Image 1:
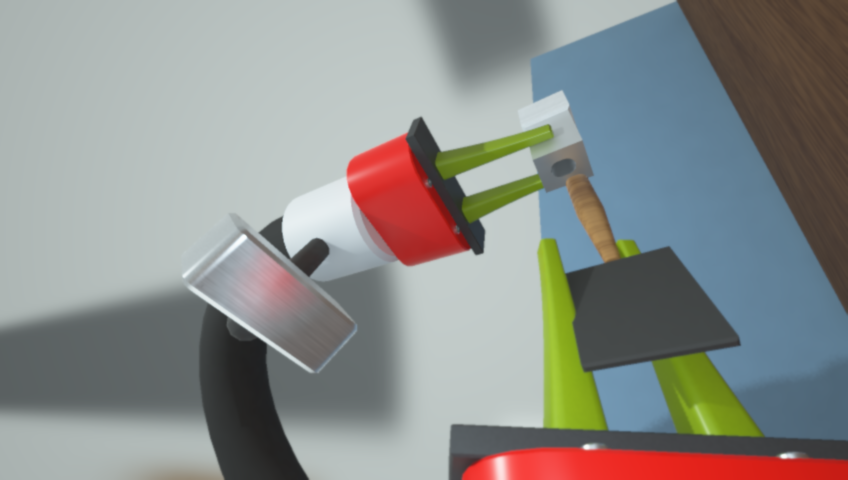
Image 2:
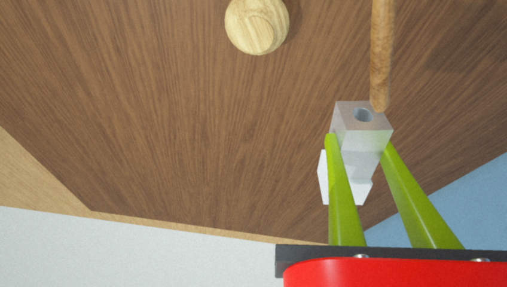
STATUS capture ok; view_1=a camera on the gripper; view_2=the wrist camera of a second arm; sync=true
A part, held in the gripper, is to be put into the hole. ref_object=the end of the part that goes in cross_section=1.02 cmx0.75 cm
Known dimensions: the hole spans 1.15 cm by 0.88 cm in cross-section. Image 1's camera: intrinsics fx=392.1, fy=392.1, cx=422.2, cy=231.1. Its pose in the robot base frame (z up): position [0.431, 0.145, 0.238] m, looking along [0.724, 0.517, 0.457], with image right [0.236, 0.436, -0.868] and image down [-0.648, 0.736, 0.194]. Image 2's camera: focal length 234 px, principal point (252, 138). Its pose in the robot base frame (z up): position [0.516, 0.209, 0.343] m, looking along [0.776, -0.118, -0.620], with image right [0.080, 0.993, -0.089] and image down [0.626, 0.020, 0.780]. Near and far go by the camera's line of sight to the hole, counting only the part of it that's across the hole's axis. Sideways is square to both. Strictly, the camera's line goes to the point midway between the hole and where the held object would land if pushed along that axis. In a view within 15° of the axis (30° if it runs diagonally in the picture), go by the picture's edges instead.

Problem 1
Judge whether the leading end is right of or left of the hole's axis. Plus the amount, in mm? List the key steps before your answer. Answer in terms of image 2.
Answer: Leading end at (378, 108), hole at (362, 114)
Gap along the axis ≈ 0.7 mm
Pushed straight in, it lands at (378, 110)
Its miss has a component of 13.6 px right
Scale that way ≈ 2.25 px/mm
Offset = 13.6 / 2.25 = 6.0 mm
Answer: right, 6.0 mm
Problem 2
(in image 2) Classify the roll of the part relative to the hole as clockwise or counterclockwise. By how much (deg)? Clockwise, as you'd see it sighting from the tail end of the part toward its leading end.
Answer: clockwise, 2°
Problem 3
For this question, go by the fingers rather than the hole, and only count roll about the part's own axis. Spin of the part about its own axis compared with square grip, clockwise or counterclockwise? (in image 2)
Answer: counterclockwise
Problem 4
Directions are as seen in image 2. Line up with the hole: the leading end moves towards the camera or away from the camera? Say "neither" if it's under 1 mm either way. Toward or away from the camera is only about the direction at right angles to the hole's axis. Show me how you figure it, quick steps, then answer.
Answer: Image 2: leading end at (378, 108), hole at (362, 114)
Image 1: leading end at (575, 180), hole at (563, 167)
Let g be the gap along the axis, d the offset away from image 2's camera, and s the offset to the right in image 2
s ≈ 6.0 mm
In image 2 it looks 4.4 mm out along the axis: 0.82 g + 0.57 d - 0.02 s = 4.4
In image 1 it looks 3.5 mm across the axis (right is positive): 0.9 d - 0.44 s = 3.5
Solving: g = 0.8 mm, d = 6.8 mm
Answer: towards
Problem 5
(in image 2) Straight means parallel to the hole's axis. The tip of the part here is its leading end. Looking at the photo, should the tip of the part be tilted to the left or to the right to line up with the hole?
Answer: To the left.
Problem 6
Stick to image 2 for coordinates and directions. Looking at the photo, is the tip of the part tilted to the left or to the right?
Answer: To the right.
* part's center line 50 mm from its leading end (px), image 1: (594, 221)
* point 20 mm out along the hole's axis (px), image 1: (571, 190)
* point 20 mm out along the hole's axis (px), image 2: (375, 76)
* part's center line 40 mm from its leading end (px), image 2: (382, 25)
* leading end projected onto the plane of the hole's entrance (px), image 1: (575, 179)
